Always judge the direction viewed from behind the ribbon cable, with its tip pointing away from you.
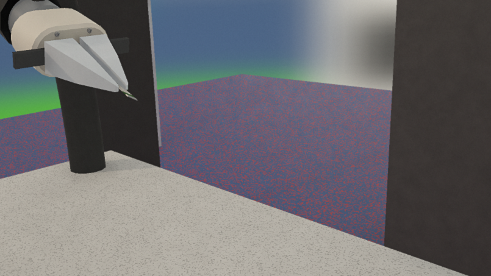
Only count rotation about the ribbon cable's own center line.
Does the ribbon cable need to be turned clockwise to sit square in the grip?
Yes
